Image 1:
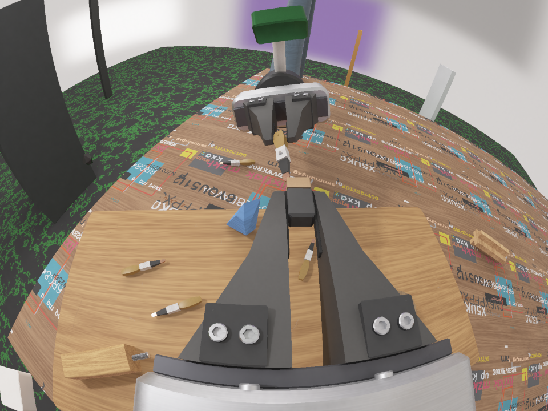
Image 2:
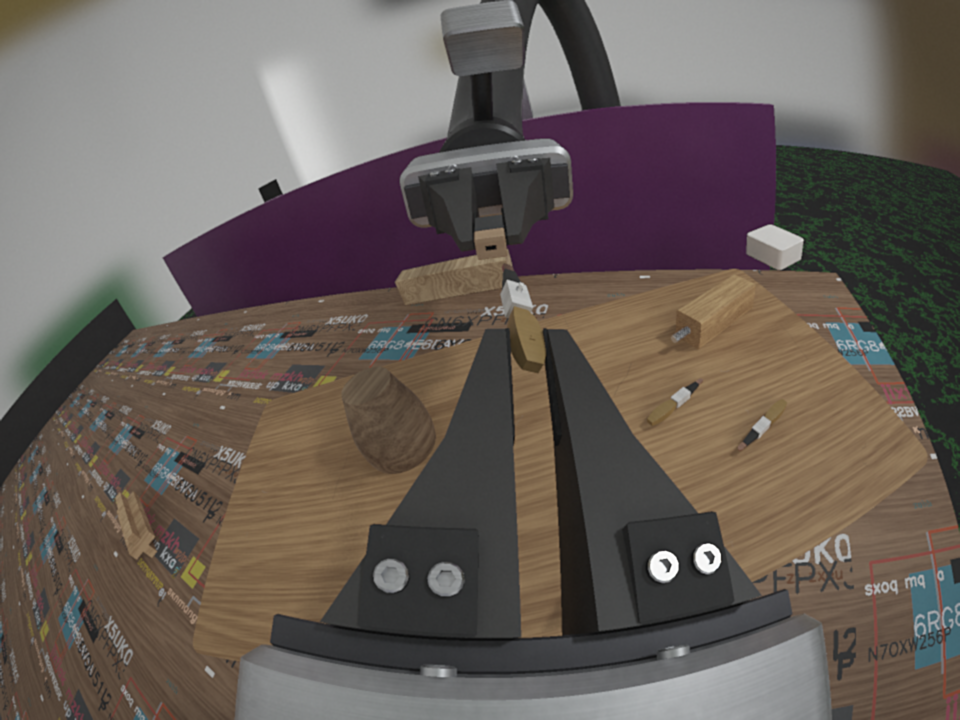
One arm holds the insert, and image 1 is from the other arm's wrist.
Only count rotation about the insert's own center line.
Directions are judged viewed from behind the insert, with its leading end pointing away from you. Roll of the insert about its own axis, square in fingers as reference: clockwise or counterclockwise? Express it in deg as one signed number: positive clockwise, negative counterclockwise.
20
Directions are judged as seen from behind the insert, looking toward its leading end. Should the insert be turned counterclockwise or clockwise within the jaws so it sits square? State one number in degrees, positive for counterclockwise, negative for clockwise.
20
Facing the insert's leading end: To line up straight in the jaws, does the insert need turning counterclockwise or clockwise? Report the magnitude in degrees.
20° clockwise
